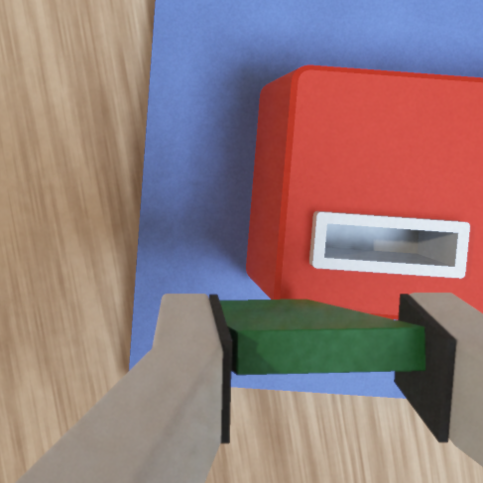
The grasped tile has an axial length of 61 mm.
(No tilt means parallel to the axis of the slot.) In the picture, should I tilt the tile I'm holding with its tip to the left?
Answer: No

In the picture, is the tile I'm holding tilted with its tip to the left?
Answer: Yes

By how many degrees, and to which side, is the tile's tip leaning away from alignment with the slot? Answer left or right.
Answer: 4 degrees, left

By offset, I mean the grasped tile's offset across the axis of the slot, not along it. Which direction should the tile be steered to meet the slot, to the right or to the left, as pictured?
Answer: It should be steered to the right.

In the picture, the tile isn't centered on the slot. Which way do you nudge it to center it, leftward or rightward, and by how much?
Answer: Rightward, 33 mm

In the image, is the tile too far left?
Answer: Yes

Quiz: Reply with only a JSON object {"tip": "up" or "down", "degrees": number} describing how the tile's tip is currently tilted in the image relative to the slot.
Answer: {"tip": "down", "degrees": 6}

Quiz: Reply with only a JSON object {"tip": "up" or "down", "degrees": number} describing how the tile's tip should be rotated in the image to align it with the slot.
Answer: {"tip": "up", "degrees": 6}

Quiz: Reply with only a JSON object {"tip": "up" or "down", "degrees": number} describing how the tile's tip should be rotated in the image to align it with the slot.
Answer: {"tip": "up", "degrees": 6}

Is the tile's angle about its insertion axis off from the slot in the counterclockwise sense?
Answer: Yes.

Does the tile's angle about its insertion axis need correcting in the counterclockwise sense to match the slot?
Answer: No.

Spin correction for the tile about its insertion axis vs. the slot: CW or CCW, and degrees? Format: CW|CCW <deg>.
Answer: CW 4

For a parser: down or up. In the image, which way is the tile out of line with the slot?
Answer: down

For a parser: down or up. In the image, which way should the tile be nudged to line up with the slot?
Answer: up
